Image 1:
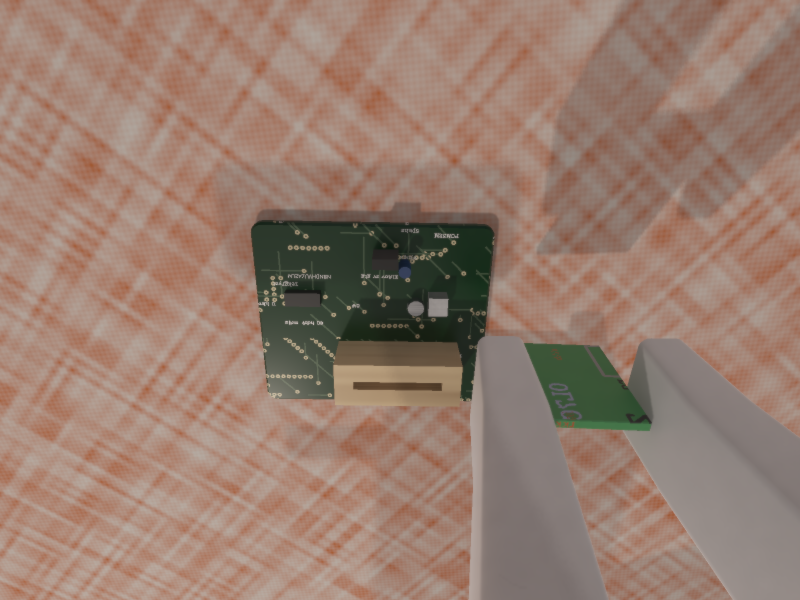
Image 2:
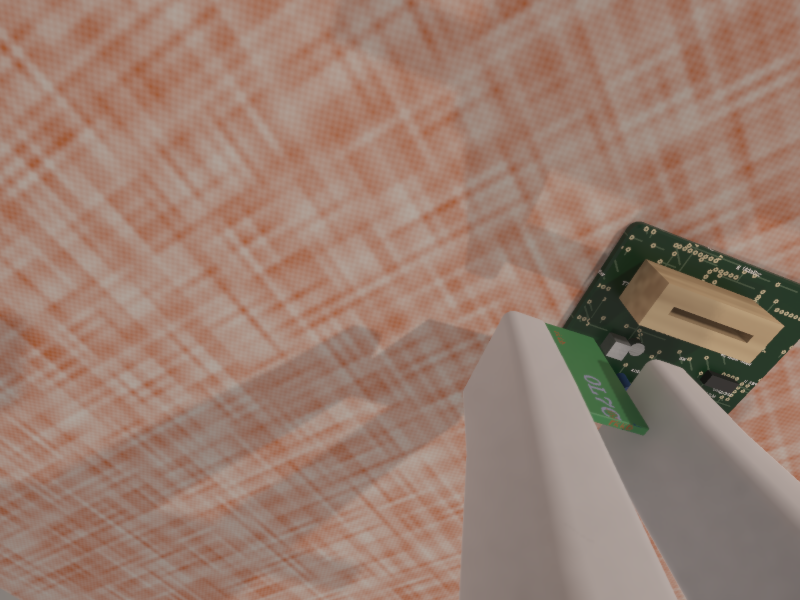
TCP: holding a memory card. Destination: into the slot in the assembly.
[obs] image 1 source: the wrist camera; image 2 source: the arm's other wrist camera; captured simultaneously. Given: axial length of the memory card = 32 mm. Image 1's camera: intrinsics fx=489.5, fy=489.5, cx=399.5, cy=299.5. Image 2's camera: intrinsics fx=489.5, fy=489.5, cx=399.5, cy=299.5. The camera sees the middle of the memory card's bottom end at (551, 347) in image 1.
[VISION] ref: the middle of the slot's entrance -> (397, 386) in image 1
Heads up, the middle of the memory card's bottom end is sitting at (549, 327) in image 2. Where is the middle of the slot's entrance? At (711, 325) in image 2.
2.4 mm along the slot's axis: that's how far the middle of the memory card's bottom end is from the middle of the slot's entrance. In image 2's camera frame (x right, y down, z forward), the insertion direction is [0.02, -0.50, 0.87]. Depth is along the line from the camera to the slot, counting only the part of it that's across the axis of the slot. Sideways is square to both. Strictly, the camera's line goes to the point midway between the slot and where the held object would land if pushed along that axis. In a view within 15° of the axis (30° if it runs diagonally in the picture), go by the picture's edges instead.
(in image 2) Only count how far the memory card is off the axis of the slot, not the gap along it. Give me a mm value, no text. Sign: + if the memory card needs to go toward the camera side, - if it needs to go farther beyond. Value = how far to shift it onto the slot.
-27.3
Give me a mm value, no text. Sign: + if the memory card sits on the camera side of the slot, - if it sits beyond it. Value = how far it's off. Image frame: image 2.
27.3
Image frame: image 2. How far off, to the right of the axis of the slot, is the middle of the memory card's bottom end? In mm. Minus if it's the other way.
-31.9
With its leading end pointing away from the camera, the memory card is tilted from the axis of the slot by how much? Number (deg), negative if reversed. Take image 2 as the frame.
-2.2
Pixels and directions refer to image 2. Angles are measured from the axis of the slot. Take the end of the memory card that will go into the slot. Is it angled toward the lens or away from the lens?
Toward the lens
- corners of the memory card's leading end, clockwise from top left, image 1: (504, 341), (598, 345), (597, 352), (504, 349)
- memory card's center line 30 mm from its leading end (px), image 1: (587, 418)
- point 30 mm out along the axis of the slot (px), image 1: (397, 463)
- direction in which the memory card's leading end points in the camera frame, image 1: [0.04, -0.40, 0.92]
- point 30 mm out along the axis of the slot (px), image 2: (789, 405)
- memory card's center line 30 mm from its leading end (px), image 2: (592, 411)
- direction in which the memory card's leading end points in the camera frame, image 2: [-0.02, -0.51, 0.86]
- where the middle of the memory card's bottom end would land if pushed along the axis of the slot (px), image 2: (547, 322)
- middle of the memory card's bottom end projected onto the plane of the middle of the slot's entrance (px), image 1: (548, 342)
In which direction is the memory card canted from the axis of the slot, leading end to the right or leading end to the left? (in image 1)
right
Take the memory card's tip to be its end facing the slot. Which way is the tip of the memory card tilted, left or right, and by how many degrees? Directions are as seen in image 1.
Right, 2.3 degrees
